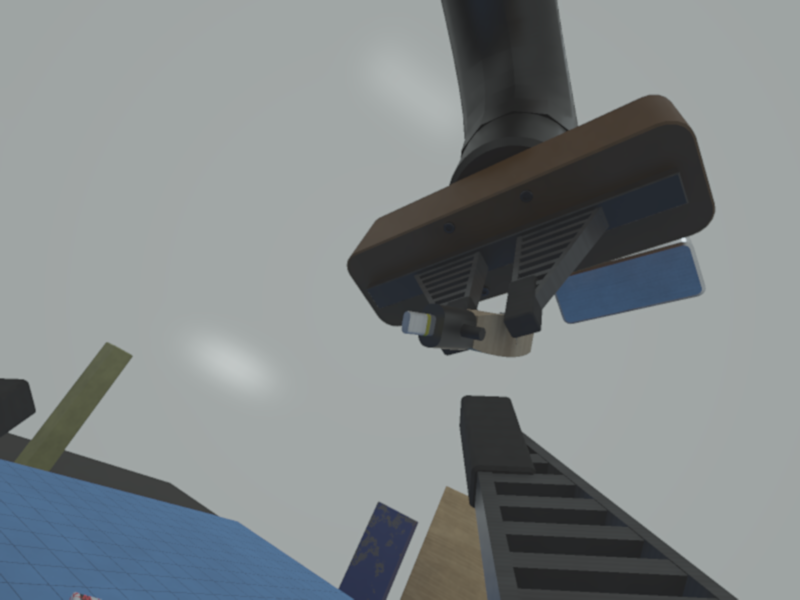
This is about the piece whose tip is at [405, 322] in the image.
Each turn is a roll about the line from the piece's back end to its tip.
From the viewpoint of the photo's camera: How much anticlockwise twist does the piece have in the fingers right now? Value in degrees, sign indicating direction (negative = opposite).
-25
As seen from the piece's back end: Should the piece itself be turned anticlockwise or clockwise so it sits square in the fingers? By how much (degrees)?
25 degrees clockwise
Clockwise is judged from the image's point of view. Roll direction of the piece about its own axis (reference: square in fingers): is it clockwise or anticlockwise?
clockwise
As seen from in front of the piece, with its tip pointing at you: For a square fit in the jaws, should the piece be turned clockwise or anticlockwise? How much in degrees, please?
25 degrees anticlockwise
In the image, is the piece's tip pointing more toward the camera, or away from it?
toward
